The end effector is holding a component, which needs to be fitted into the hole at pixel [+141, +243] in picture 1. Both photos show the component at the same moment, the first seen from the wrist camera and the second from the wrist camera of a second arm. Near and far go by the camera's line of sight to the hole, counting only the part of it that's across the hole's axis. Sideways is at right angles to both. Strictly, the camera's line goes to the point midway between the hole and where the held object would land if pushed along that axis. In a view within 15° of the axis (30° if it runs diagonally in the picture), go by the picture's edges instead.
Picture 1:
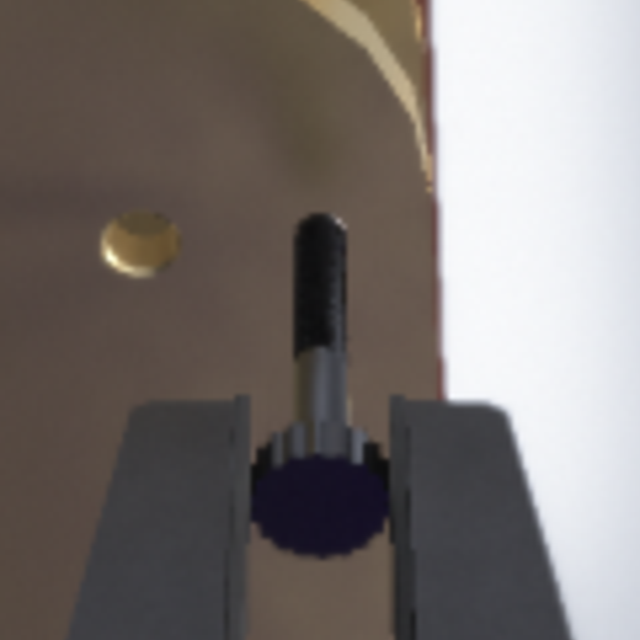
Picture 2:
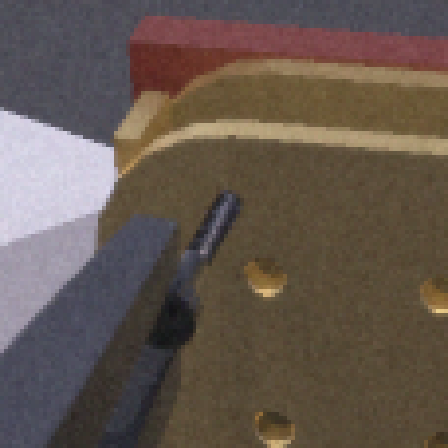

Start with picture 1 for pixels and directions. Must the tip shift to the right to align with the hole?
No
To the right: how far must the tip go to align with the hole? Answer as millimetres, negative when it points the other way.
-10.2
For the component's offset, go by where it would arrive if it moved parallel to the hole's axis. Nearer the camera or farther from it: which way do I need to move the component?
Farther from it.
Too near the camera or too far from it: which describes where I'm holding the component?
Too near the camera.
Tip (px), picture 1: (320, 232)
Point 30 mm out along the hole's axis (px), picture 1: (112, 599)
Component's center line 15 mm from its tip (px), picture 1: (320, 400)
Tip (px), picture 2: (229, 202)
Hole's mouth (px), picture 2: (264, 276)
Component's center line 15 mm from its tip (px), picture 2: (187, 275)
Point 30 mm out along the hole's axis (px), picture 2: (181, 432)
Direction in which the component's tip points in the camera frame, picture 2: [0.30, -0.41, 0.86]
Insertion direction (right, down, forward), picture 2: [0.30, -0.41, 0.86]
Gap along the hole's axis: 3.1 mm
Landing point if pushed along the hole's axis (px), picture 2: (237, 188)
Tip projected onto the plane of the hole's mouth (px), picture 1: (320, 200)
